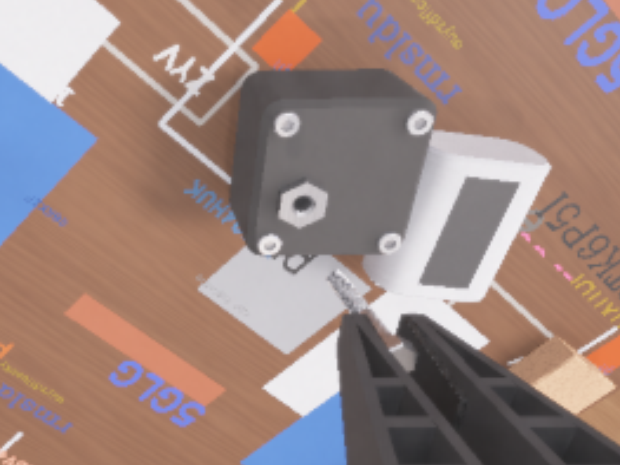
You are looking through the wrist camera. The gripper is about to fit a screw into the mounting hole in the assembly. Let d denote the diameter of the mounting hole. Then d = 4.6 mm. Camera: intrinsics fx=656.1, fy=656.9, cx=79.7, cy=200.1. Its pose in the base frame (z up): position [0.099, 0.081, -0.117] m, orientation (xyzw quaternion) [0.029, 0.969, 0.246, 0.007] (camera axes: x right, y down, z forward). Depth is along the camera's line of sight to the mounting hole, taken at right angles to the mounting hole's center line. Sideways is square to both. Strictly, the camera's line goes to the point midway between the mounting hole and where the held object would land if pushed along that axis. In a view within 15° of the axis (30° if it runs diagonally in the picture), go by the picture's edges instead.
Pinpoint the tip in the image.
[335, 277]
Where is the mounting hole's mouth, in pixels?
[303, 205]
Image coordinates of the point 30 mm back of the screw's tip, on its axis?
[394, 354]
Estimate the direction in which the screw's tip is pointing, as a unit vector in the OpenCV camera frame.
[0.01, -0.35, 0.94]
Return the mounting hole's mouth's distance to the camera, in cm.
17.8 cm
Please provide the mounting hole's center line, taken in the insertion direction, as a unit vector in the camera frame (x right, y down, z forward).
[0.00, -0.48, 0.88]
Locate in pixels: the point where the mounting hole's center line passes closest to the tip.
[339, 264]
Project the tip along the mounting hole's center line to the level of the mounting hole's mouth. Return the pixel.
[300, 218]
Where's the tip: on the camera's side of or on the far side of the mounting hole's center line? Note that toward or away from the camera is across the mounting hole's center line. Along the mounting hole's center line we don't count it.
far side
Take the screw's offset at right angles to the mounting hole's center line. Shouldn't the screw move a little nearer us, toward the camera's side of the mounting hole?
Yes
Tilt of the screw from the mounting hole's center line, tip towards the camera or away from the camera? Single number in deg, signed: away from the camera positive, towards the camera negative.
7
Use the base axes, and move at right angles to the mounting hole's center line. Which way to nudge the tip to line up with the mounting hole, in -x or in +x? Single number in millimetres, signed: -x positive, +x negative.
0.4
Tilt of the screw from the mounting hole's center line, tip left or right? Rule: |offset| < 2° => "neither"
left
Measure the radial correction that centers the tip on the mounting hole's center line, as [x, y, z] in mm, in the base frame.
[-0.4, -3.7, 0.0]
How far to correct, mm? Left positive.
-2.2 mm
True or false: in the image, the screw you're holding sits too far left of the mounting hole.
True
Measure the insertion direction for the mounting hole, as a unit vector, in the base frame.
[0.00, 0.00, -1.00]
